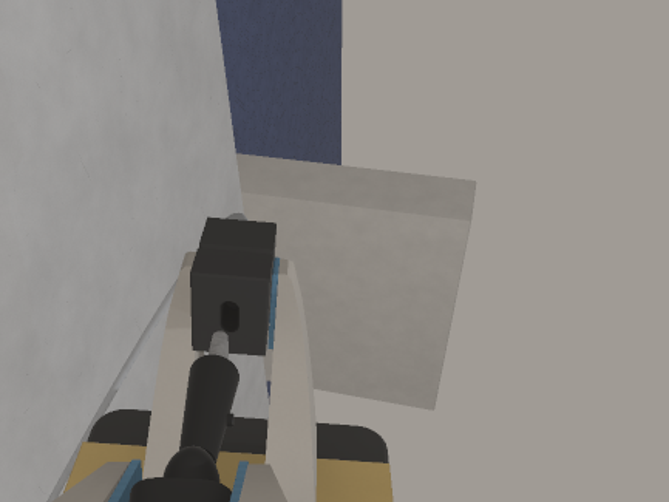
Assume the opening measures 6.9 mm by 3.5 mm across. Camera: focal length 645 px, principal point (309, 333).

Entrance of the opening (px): (229, 317)
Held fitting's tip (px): (220, 344)
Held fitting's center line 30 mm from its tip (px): (192, 483)
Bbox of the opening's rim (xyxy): [219, 302, 238, 332]
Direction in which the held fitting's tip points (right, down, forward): [0.01, -0.59, 0.81]
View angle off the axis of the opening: 36°
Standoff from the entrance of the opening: 11.2 mm
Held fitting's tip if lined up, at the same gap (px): (221, 355)
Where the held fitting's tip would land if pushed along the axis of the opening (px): (228, 307)
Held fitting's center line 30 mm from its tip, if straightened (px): (192, 483)

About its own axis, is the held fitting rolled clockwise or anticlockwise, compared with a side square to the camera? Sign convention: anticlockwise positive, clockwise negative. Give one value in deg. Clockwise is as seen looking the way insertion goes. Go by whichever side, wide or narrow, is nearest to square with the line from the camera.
+11

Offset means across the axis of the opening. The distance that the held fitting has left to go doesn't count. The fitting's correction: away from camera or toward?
Away from the camera.

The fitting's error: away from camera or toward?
Toward the camera.

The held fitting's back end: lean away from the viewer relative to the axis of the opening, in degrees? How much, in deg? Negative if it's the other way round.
0

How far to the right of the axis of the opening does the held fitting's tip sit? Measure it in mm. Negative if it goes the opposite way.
-0.5
